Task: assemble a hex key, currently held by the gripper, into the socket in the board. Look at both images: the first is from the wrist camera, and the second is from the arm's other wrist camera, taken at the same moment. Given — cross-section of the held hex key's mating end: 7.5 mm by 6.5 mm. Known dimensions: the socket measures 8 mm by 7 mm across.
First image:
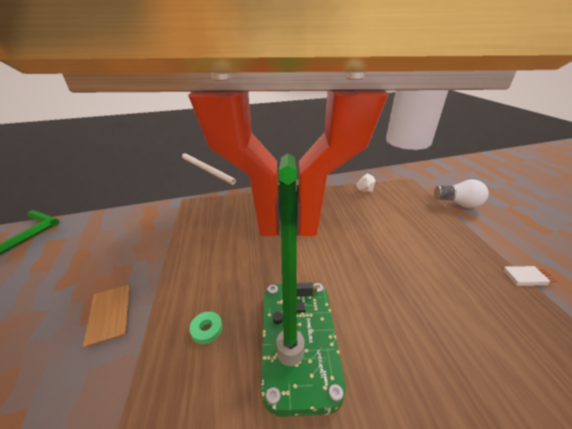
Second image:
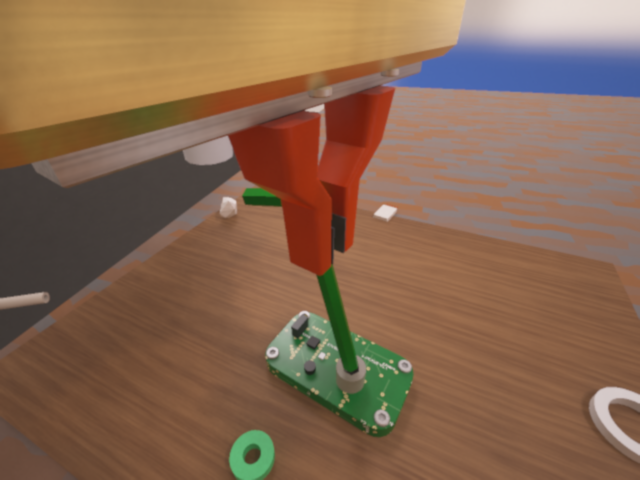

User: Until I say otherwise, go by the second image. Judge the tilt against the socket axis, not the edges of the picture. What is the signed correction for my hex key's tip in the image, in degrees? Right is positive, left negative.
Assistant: -14°
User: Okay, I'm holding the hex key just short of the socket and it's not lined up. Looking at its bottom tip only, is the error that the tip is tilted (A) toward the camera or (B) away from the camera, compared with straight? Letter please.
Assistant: A
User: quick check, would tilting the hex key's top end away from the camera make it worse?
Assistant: yes
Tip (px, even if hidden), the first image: (290, 340)
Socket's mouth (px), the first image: (290, 341)
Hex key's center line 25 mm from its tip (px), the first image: (289, 297)
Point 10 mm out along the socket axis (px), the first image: (290, 330)
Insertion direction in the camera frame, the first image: [0.01, 0.82, 0.58]
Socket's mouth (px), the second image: (351, 367)
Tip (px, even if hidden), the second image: (350, 365)
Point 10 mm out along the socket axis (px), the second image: (352, 354)
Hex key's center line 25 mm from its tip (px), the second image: (339, 324)
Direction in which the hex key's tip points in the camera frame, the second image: [0.23, 0.87, 0.44]
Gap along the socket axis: 1 mm
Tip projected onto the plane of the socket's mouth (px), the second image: (350, 367)
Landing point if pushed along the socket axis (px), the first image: (290, 341)
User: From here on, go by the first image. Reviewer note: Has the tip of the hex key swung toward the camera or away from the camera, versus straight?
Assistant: The tip has swung 16° toward the camera.
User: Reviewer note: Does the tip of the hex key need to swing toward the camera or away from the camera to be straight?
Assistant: The tip needs to swing 16° away from the camera.
